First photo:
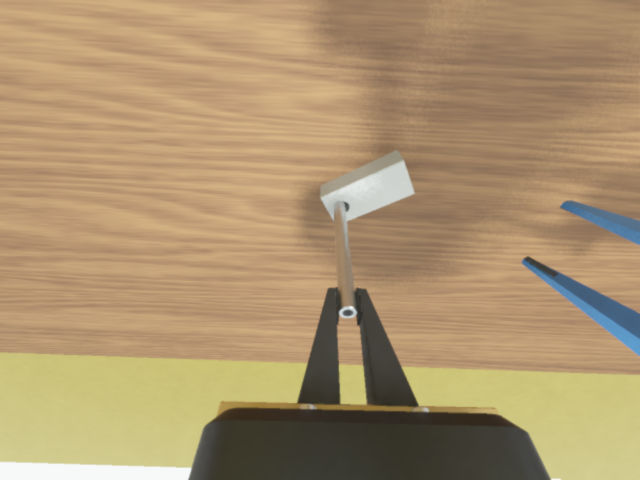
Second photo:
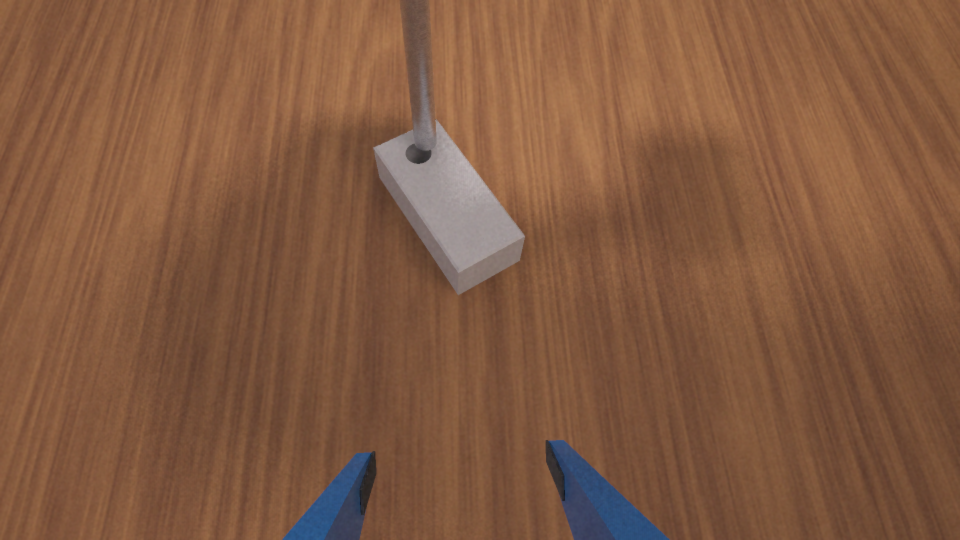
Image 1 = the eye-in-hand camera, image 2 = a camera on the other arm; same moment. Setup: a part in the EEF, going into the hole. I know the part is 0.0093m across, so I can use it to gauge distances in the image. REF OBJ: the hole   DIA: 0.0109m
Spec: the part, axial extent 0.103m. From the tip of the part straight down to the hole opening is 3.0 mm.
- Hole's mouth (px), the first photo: (343, 207)
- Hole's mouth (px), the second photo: (418, 153)
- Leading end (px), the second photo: (425, 141)
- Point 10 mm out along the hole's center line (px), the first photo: (343, 214)

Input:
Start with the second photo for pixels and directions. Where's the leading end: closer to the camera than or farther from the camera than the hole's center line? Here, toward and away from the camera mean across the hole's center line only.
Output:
Farther

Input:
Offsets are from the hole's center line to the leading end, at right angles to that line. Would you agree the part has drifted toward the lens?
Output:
No
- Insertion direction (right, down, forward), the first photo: [0.02, -0.62, 0.79]
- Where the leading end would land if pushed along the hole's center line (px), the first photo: (339, 204)
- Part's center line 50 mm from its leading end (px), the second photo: (418, 45)
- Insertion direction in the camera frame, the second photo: [-0.04, 0.44, 0.90]
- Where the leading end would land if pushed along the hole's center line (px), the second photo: (425, 146)

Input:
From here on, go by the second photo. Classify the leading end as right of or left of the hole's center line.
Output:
Right
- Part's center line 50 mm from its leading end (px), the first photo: (342, 245)
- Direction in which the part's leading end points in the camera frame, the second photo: [-0.04, 0.44, 0.90]
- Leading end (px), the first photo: (339, 205)

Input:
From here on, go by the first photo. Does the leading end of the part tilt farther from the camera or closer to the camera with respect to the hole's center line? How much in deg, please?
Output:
0°

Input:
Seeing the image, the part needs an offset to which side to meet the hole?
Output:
The right
